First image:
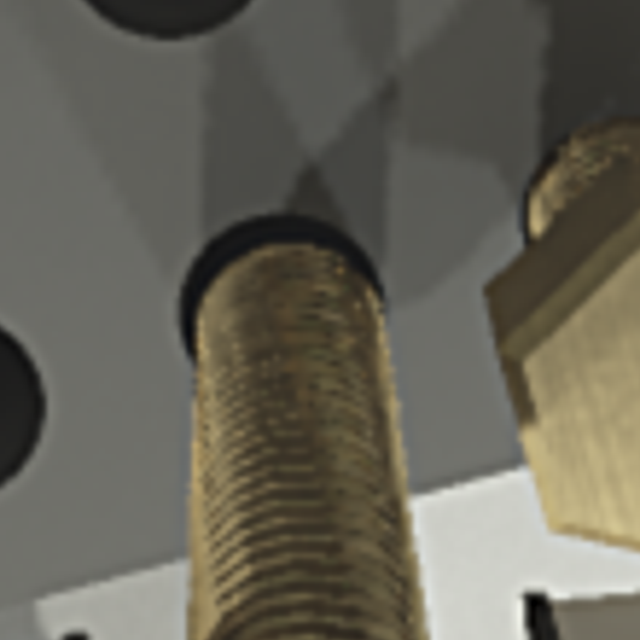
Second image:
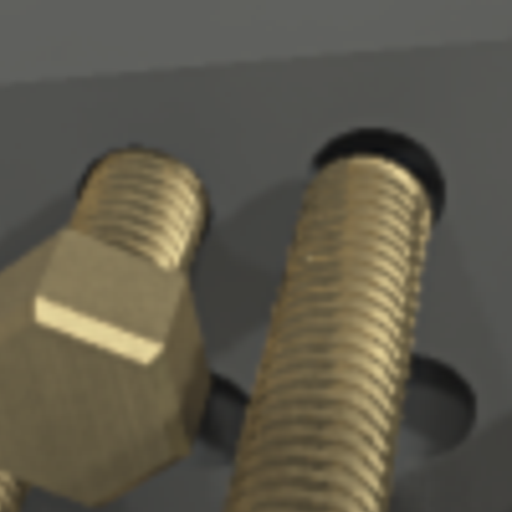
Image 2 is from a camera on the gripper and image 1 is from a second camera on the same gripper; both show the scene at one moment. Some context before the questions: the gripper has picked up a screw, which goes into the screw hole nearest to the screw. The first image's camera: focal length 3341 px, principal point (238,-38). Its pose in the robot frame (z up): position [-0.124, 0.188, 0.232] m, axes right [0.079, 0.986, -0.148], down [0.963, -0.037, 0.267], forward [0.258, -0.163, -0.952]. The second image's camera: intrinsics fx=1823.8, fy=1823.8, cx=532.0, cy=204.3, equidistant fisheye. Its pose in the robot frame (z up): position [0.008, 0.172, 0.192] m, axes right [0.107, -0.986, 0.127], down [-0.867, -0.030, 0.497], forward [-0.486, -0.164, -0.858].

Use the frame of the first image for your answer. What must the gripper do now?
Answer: It's lined up and straight, so guide it straight in.
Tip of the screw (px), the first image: (290,330)
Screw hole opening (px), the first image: (282,312)
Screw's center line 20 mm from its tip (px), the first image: (298,476)
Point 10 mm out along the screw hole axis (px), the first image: (283,379)
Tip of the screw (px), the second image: (366,209)
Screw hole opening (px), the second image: (375,190)
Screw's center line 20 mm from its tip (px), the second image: (334,363)
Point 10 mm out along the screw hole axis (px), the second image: (362,259)
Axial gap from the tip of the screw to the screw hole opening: 3 mm
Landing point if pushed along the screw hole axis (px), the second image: (370,190)
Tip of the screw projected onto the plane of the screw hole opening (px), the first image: (289,311)
